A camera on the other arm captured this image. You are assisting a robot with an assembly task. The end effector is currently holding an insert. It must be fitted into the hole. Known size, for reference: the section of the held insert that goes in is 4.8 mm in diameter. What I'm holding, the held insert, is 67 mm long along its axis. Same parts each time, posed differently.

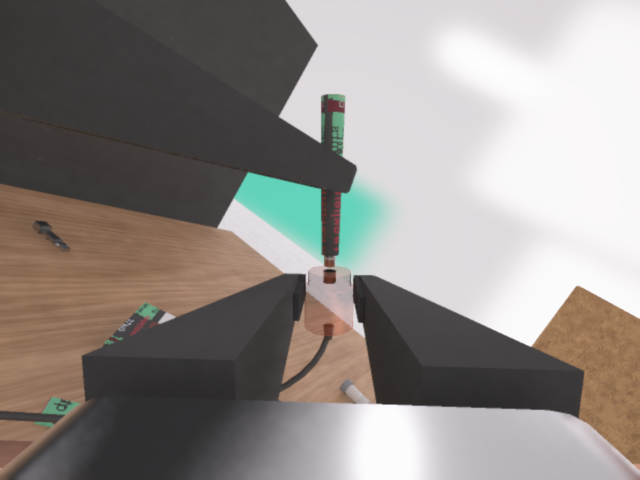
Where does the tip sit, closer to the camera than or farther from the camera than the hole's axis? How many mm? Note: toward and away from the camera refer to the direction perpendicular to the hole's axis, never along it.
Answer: 0.0 mm
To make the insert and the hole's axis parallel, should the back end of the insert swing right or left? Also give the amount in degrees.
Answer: 0.0°
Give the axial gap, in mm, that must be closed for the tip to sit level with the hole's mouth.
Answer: 2.1 mm

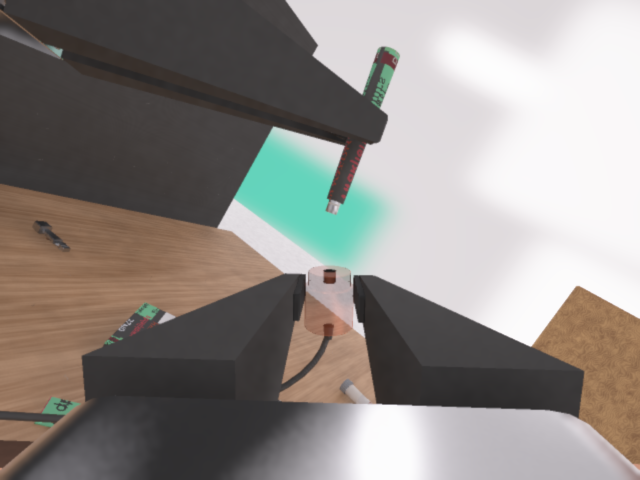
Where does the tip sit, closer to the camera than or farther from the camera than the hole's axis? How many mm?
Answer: 0.2 mm closer
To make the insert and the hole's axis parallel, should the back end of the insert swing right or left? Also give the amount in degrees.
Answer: 18.8° left
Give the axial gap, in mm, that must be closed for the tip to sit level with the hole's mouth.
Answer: 24.3 mm
